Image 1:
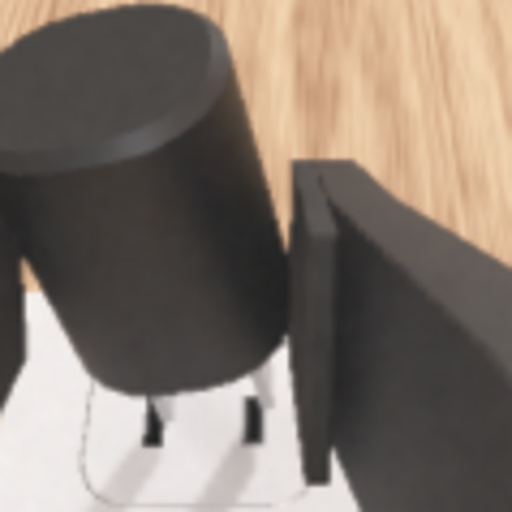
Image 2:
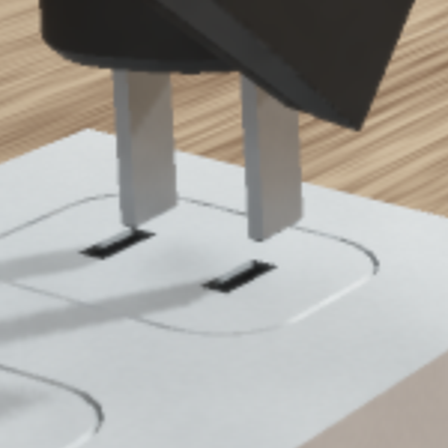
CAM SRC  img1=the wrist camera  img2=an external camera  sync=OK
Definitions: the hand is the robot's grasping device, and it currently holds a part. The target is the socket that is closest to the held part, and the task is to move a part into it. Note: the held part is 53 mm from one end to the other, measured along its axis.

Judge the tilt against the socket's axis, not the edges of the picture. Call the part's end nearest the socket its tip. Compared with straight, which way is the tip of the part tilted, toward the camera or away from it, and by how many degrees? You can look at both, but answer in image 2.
Toward the camera, 4°

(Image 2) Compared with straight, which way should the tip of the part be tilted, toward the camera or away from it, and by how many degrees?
Away from the camera, 4°

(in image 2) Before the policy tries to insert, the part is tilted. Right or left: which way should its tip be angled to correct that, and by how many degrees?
Left, 5 degrees

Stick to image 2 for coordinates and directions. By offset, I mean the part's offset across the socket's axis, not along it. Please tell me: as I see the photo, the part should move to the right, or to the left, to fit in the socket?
To the left

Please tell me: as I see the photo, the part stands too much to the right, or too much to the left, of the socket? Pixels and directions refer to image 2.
Too much to the right

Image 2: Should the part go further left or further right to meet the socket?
left
